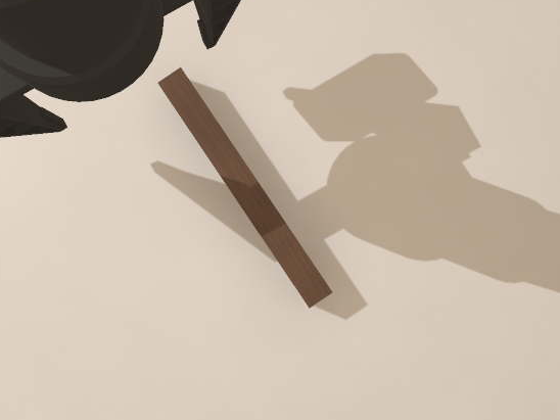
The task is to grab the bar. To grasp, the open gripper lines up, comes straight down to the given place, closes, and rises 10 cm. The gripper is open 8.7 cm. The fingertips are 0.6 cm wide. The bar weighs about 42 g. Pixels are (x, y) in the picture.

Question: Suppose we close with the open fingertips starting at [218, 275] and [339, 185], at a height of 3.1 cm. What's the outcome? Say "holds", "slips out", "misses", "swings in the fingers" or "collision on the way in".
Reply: misses
